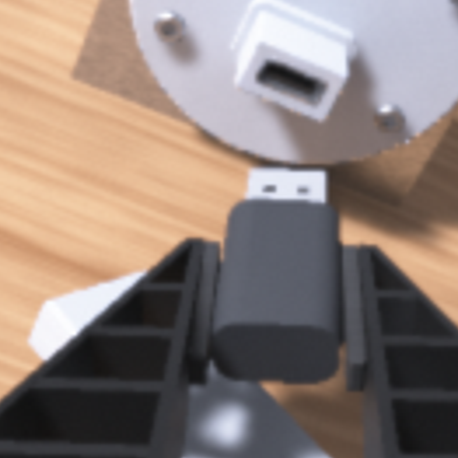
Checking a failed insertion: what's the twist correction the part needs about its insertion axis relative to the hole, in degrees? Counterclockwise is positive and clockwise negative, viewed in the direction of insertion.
-22°
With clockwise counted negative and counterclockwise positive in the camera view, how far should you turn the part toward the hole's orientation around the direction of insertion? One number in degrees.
-22°
